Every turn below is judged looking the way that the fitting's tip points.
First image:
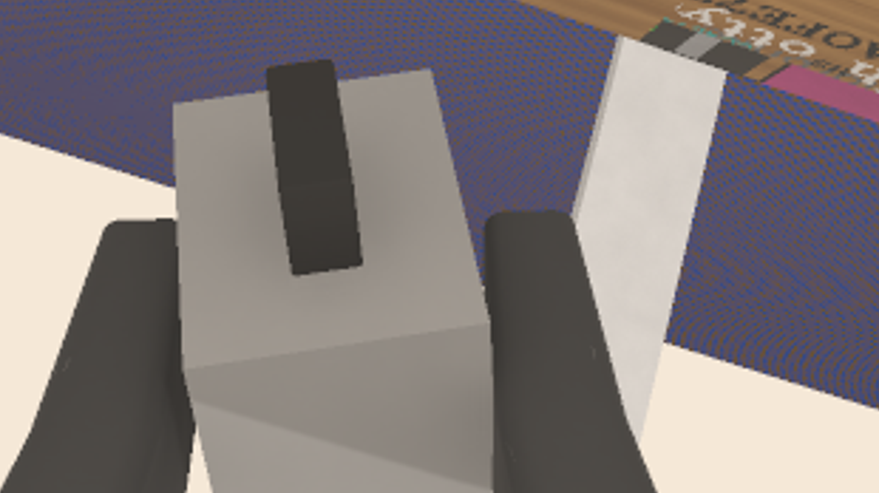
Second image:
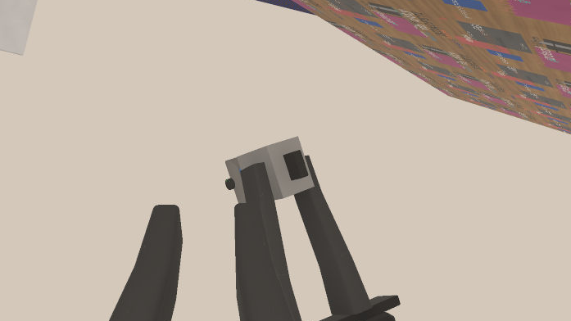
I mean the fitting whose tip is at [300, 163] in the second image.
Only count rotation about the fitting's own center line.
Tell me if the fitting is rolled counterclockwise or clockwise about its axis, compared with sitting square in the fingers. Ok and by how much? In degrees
Clockwise, 8°

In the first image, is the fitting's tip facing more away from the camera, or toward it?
Toward
